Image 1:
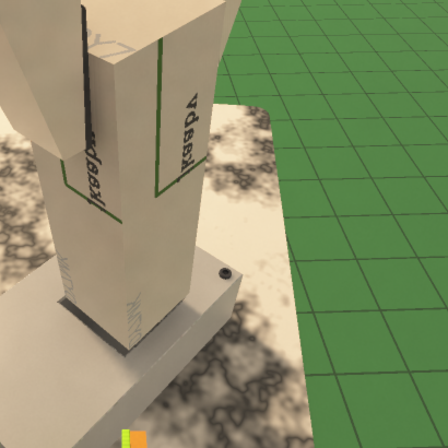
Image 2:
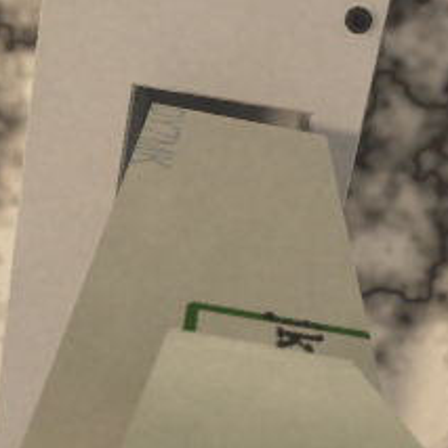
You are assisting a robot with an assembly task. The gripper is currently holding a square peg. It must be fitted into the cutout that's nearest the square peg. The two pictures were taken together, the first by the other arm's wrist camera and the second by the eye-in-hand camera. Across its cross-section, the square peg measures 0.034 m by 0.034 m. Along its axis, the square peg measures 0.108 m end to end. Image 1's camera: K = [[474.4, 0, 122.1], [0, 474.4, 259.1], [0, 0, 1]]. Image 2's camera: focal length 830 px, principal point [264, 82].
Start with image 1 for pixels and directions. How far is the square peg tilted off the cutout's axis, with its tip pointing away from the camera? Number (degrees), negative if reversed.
+2
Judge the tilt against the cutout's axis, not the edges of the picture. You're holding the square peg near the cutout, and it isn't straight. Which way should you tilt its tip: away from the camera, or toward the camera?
toward
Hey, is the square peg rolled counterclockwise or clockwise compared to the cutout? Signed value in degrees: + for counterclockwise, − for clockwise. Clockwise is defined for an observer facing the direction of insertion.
-1
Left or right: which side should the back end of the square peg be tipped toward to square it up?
Right
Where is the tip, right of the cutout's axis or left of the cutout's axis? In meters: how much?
Right, 0.0022 m
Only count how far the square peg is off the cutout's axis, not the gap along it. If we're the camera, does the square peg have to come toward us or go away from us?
away from us
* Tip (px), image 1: [127, 294]
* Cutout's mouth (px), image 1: [122, 299]
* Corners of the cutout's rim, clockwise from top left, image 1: [59, 301], [119, 253], [184, 297], [124, 355]
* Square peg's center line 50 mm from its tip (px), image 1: [122, 201]
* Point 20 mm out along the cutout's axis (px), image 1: [121, 268]
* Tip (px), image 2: [223, 198]
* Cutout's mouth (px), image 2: [209, 182]
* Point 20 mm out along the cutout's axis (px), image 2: [204, 224]
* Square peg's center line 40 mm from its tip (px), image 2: [212, 310]
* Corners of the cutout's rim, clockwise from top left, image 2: [135, 86], [311, 116], [278, 273], [111, 247]
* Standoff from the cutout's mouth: 0.0063 m
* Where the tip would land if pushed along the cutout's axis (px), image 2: [224, 186]
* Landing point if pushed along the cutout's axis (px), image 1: [127, 304]
